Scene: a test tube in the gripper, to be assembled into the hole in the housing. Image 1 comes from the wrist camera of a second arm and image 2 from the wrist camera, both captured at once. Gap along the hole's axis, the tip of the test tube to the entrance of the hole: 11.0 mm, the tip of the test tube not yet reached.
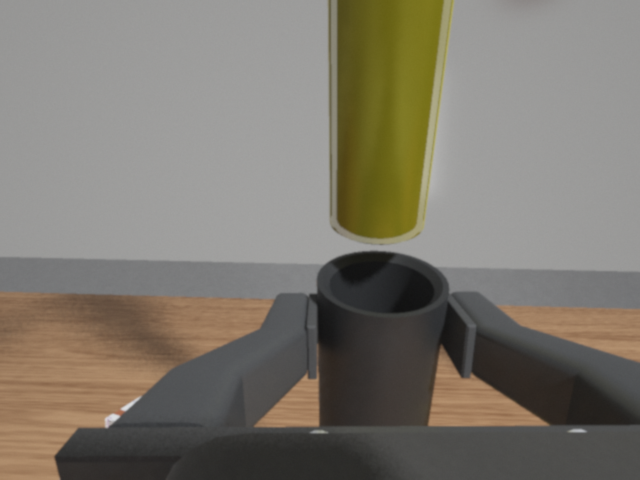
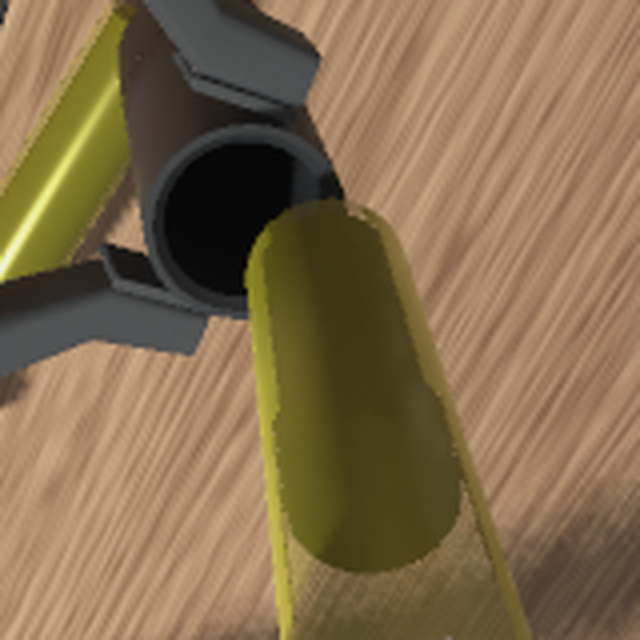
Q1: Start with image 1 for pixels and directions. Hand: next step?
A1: Tilt the test tube's back end 5° away from the viewer, pivoting on its tip. Move the test tube 0.25 cm to the right and 1.35 cm toward the viewer. Then push it straight in.
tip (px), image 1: (376, 224)
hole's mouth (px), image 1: (381, 278)
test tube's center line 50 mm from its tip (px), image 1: (387, 32)
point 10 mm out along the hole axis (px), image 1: (383, 246)
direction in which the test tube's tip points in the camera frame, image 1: [0.02, 0.87, 0.49]
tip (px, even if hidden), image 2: (326, 275)
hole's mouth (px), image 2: (246, 225)
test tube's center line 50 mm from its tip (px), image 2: (353, 402)
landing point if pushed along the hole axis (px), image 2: (317, 249)
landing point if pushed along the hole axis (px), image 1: (374, 256)

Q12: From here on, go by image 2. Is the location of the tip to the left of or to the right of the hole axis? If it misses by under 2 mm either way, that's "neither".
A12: right

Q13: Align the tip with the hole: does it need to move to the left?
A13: yes

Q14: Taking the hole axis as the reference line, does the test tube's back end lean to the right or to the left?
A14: left

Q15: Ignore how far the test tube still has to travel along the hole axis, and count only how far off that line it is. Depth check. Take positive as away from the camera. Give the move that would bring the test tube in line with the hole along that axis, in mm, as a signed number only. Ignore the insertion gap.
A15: -8.8

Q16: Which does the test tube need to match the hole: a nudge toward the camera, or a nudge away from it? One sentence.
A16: It needs a nudge toward the camera.
